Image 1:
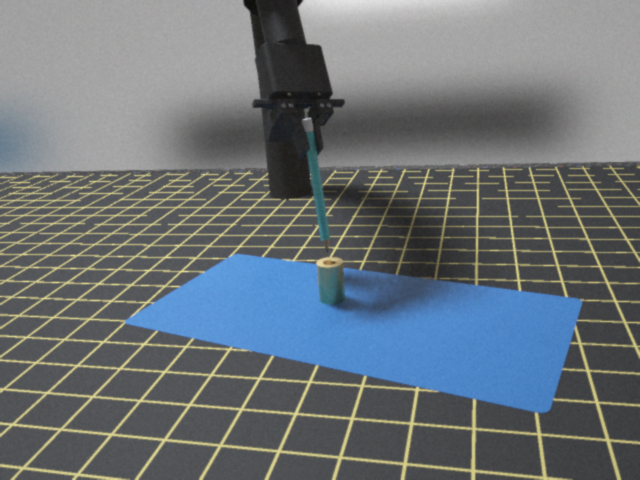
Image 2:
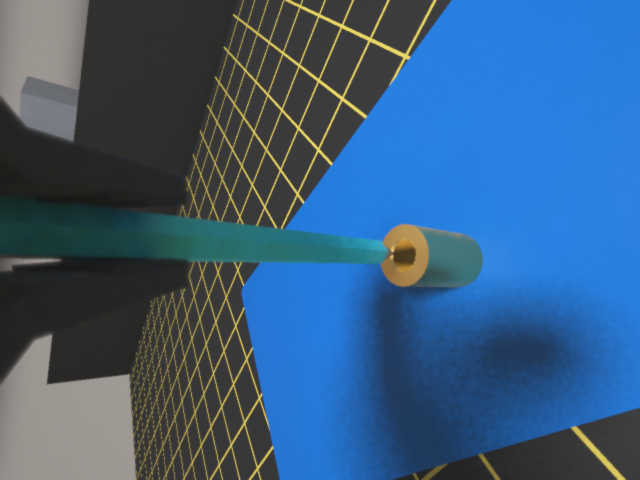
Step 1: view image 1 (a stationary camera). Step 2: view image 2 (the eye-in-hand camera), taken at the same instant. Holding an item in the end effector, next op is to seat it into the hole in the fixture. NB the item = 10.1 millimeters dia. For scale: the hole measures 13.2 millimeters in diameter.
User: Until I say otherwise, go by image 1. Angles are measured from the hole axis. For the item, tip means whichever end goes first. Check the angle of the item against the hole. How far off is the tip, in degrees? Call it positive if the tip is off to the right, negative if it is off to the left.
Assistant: +5°

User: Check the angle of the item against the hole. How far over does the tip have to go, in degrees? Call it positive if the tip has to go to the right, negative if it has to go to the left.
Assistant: -5°

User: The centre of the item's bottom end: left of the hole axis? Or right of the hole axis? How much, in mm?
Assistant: Left, 1.5 mm

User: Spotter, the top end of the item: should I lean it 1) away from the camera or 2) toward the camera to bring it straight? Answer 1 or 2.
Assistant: 2

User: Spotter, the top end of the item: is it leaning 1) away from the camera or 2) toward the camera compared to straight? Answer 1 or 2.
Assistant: 1

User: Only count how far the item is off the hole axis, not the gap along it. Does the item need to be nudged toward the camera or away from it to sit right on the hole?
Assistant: Toward it

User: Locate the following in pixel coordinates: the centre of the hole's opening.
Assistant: [329, 262]

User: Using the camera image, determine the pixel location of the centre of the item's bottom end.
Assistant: [327, 252]

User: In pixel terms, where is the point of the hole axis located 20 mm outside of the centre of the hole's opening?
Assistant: [328, 244]

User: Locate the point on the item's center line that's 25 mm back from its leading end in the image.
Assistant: [323, 229]

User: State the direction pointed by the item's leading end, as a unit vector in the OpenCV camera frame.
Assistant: [0.16, 0.98, 0.09]

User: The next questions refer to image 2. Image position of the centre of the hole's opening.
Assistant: [402, 255]

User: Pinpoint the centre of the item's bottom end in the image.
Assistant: [393, 253]

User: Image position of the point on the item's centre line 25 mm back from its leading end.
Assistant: [361, 251]

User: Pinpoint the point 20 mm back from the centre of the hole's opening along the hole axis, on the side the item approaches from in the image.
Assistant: [370, 252]

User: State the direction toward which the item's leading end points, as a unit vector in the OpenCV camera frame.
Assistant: [0.63, 0.06, 0.77]

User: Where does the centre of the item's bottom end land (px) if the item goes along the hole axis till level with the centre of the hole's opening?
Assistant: [408, 255]

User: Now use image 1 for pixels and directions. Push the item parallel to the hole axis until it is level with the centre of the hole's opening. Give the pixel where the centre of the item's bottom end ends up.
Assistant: [328, 261]
